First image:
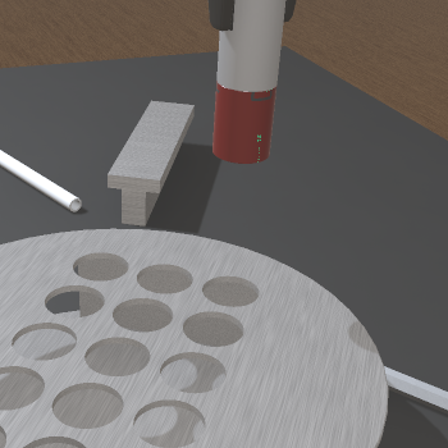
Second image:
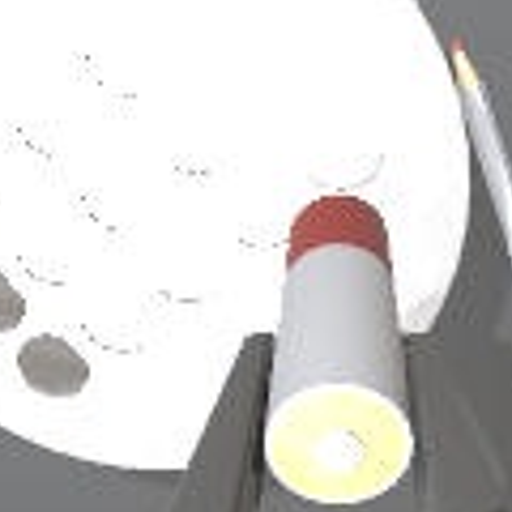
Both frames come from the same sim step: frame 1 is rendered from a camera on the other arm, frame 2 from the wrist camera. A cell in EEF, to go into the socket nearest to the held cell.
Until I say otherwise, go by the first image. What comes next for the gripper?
It's lined up and straight, so push it straight in.

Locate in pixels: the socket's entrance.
(230, 291)

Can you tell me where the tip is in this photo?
(240, 152)

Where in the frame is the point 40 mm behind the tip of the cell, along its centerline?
(251, 24)

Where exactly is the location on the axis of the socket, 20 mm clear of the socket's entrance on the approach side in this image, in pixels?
(234, 241)

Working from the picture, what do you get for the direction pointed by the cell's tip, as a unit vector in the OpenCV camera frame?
[-0.06, 0.83, 0.56]

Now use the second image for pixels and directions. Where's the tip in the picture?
(338, 239)

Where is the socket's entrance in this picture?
(341, 150)

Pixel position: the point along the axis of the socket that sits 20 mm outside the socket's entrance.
(341, 179)

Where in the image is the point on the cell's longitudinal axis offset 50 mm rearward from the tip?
(338, 384)

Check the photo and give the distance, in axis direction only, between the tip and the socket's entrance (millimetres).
52.4 mm

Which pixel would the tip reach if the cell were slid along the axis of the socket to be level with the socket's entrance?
(338, 151)

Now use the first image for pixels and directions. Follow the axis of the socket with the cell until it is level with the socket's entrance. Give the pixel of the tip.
(229, 291)
